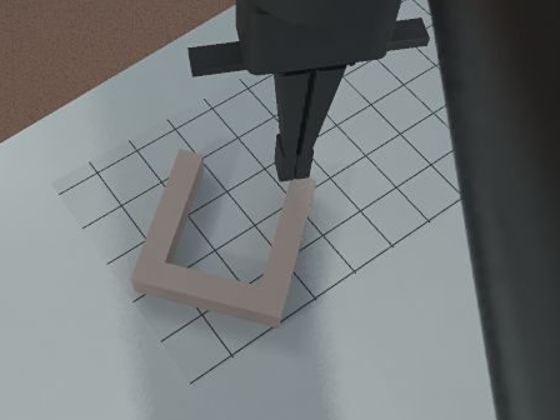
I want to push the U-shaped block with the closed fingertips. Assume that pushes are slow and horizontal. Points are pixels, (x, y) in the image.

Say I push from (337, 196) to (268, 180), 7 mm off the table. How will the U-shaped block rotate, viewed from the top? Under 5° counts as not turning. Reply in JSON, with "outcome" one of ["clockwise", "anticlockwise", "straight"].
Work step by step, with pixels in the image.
In the image, it goes mostly left.
The center of mass is at (222, 247).
The push's line passes above the center of mass.
Pushing left, above the center of mass, turns it counterclockwise.
Answer: {"outcome": "anticlockwise"}
